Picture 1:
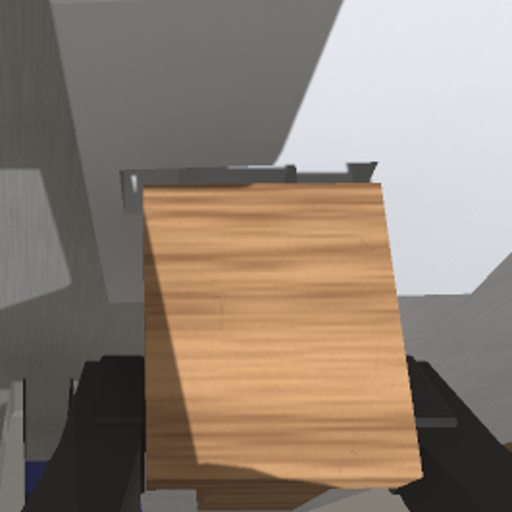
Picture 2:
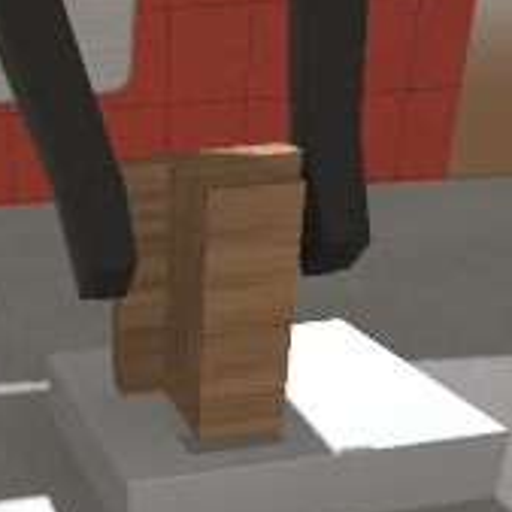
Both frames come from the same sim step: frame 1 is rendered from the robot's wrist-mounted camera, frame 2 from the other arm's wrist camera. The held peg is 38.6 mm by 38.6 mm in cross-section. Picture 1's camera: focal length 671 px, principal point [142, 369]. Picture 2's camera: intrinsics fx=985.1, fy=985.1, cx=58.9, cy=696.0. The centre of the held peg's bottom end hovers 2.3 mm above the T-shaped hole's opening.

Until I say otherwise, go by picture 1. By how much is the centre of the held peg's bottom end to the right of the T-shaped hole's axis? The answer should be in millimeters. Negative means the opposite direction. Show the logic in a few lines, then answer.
Leading end at [244, 242], T-shaped hole at [235, 233]
Gap along the axis ≈ 2.3 mm
Pushed straight in, it lands at [244, 232]
Its miss has a component of 8.3 px to the right
Scale that way ≈ 5.31 px/mm
Offset = 8.3 / 5.31 = 1.6 mm
So: 1.6

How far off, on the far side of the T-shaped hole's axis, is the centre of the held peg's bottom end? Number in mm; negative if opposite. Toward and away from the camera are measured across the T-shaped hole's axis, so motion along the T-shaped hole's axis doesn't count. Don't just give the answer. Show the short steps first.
Picture 1: leading end at [244, 242], T-shaped hole at [235, 233]
Picture 2: leading end at [214, 402], T-shaped hole at [207, 413]
Let g be the gap along the axis, d the offset away from picture 1's camera, and s the offset to the right in picture 1
s ≈ 1.6 mm
In picture 1 it looks 1.9 mm out along the axis: 0.86 g + 0.51 d = 1.9
In picture 2 it looks 2.5 mm out along the axis: 0.93 g - 0.32 d + 0.17 s = 2.5
Solving: g = 2.3 mm, d = -0.2 mm
So: -0.2
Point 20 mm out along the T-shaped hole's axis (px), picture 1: [242, 330]
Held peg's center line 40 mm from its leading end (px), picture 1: [258, 451]
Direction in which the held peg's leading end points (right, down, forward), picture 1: [-0.01, -0.95, 0.32]
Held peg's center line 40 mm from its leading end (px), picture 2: [223, 210]
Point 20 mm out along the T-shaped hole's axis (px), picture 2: [211, 323]
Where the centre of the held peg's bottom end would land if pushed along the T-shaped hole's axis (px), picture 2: [213, 411]

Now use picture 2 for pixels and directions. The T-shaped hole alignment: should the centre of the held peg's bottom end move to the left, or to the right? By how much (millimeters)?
Left, 1.3 mm

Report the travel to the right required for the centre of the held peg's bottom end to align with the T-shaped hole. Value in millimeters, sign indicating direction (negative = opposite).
-1.3
